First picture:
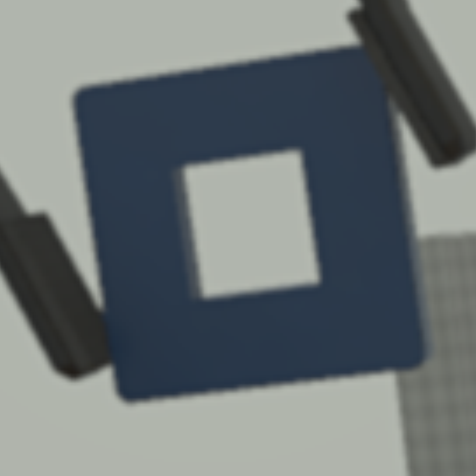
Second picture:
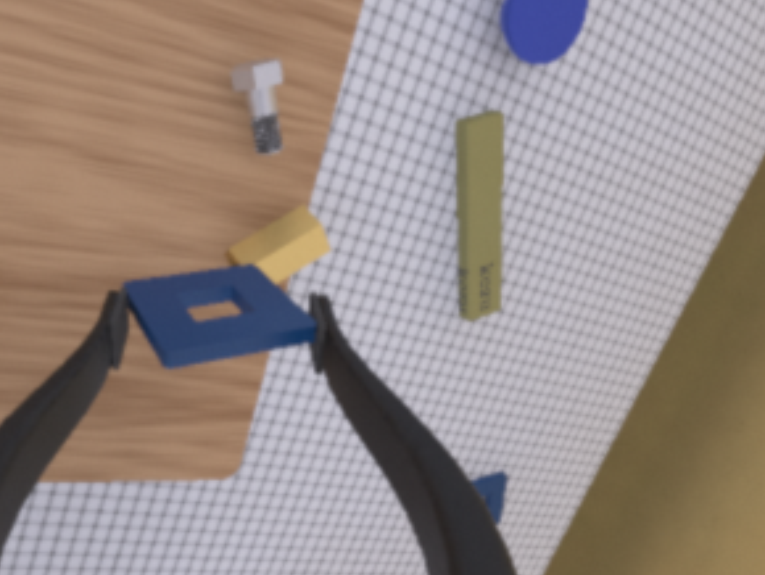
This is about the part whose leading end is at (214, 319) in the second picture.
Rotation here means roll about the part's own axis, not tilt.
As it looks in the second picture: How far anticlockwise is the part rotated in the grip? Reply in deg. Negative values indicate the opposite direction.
22
